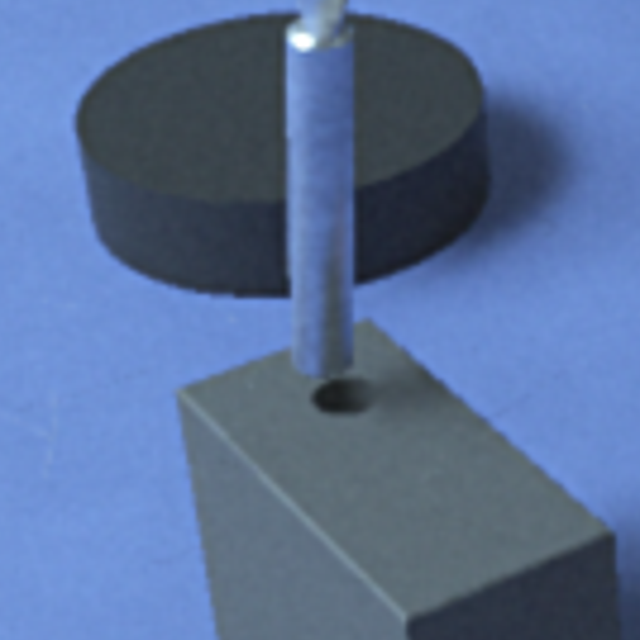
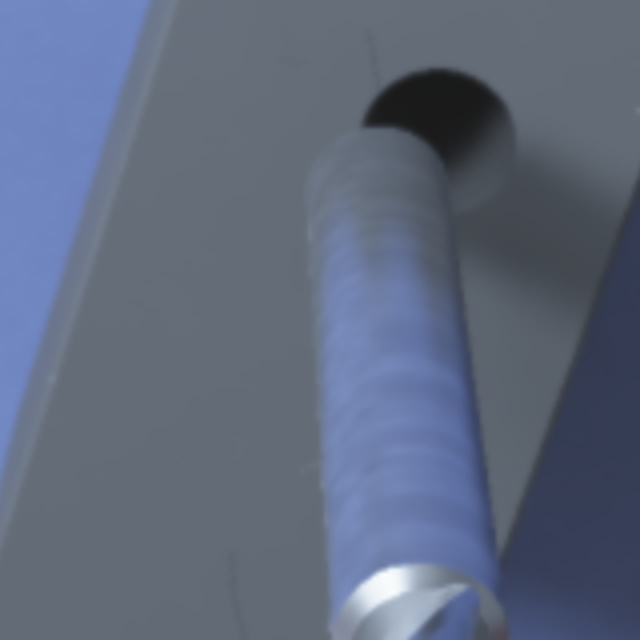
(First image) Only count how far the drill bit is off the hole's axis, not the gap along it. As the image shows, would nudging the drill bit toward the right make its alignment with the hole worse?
No

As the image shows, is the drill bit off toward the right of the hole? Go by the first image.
No

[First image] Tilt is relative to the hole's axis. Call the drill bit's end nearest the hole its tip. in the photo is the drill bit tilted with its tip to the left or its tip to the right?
left

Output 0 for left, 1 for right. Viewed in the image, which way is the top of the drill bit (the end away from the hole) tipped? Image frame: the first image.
1

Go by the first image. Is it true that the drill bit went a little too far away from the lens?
No

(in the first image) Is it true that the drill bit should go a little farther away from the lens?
Yes

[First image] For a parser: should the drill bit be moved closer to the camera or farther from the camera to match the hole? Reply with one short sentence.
It should be moved farther from the camera.
